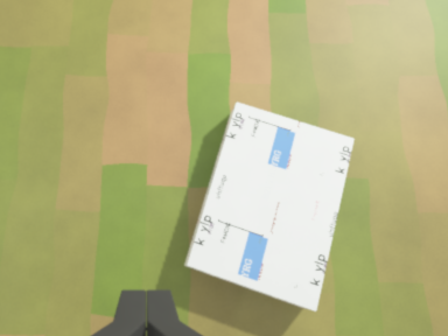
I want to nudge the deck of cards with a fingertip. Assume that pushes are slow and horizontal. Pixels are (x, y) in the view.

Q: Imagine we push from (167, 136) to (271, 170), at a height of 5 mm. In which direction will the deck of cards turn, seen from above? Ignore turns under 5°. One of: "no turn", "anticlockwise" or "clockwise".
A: clockwise
